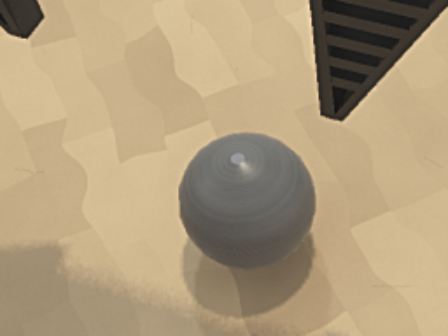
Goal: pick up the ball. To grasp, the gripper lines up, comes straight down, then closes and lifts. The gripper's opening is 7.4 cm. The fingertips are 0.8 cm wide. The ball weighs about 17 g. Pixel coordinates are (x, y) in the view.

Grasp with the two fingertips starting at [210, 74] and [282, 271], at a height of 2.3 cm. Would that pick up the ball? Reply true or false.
true
